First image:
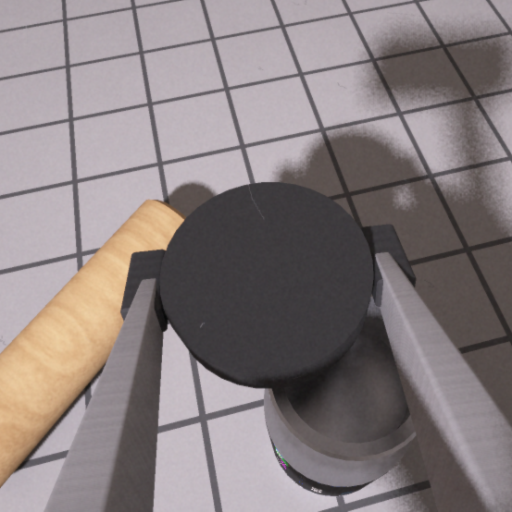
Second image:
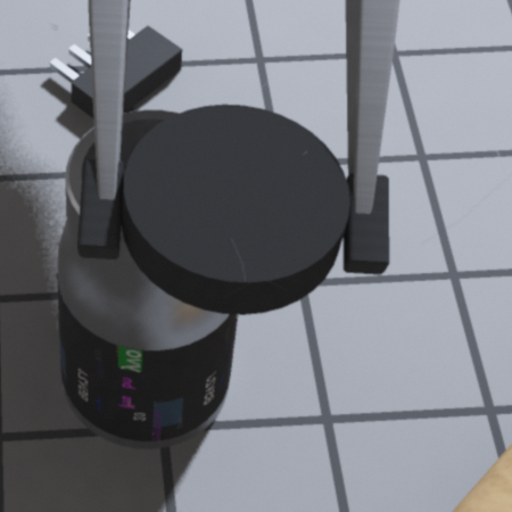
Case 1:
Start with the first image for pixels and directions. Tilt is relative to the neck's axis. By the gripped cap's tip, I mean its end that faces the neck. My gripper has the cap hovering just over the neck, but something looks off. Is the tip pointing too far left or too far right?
Too far right.
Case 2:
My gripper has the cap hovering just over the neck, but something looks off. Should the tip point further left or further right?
Further left.
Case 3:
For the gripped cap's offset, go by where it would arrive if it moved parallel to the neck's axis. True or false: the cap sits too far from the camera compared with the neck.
True
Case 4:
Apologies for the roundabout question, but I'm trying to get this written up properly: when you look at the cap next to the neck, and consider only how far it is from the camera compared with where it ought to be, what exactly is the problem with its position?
It's too far from the camera
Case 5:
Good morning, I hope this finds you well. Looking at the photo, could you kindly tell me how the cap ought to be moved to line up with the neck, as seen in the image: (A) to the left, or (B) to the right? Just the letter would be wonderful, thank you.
B
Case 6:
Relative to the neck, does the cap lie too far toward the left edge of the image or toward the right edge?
It lies too far toward the left edge.
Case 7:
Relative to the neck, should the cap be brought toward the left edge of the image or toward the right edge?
It should be brought toward the right edge.
